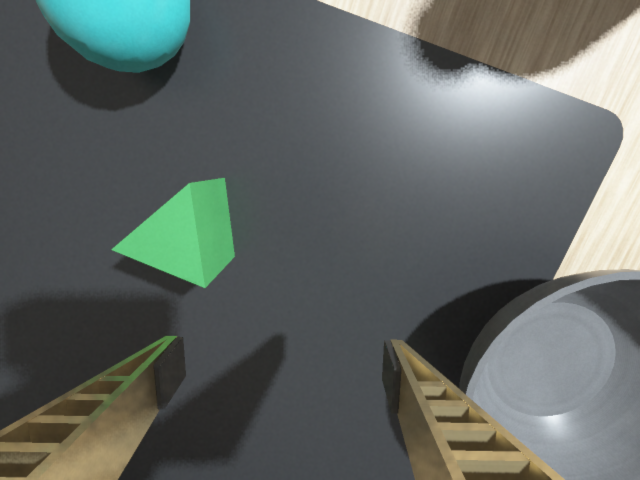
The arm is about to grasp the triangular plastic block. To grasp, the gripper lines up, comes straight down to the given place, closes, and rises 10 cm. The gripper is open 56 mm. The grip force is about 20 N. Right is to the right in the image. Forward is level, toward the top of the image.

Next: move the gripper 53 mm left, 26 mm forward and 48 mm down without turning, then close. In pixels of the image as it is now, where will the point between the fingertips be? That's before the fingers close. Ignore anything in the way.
(163, 234)

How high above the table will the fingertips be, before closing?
25 mm

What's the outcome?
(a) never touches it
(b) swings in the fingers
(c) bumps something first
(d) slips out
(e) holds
e

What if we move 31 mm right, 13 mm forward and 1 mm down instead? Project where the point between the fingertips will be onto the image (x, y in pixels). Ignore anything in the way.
(394, 314)

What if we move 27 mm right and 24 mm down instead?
(367, 320)
